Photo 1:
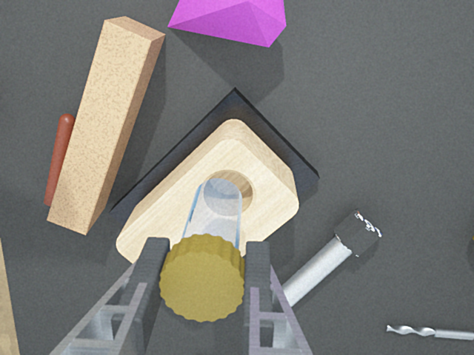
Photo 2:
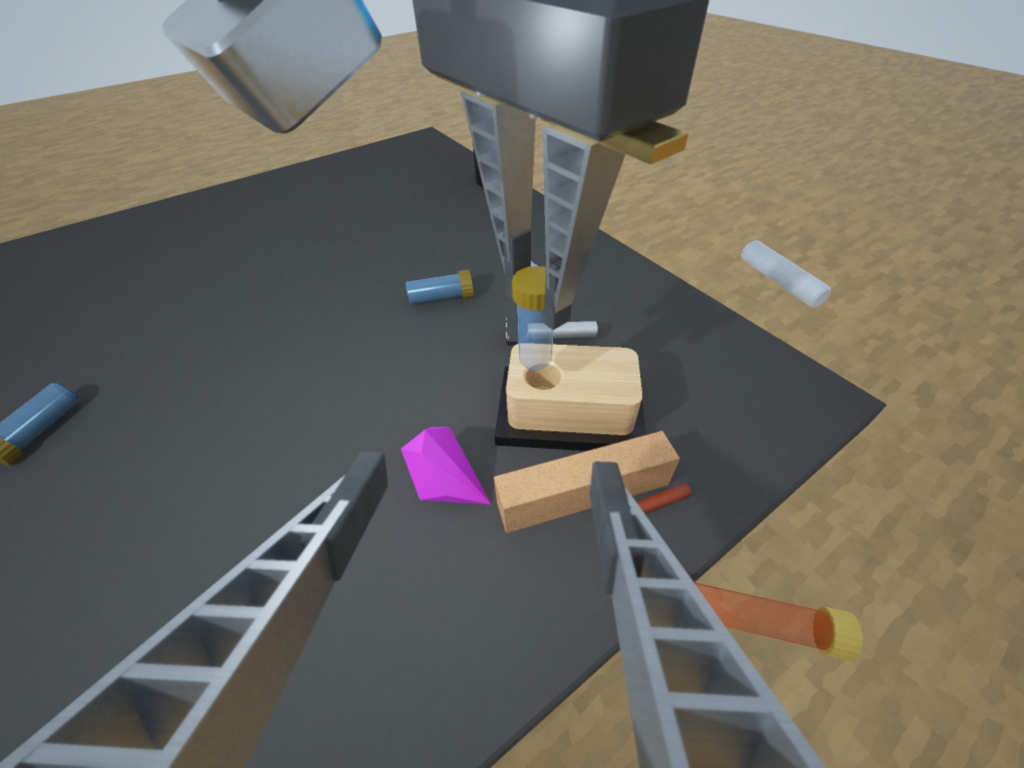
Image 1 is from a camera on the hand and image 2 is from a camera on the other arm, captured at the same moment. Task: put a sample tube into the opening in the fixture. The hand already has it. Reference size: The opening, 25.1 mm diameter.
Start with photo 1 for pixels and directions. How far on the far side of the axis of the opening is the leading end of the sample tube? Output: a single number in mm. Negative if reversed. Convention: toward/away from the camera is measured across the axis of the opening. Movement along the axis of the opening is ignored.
-9

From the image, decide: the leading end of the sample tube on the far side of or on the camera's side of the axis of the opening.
Camera's side
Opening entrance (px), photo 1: [227, 196]
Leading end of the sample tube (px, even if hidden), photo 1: [218, 199]
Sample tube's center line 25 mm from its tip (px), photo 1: [212, 228]
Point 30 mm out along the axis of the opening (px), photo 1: [223, 226]
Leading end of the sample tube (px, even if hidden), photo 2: [535, 359]
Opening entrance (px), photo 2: [543, 374]
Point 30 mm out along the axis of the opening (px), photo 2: [544, 342]
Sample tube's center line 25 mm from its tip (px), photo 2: [535, 329]
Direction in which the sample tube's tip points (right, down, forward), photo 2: [0.02, 0.65, 0.76]
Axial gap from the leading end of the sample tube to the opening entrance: 24 mm
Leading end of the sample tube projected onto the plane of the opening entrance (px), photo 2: [535, 383]
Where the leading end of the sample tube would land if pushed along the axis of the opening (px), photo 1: [222, 177]
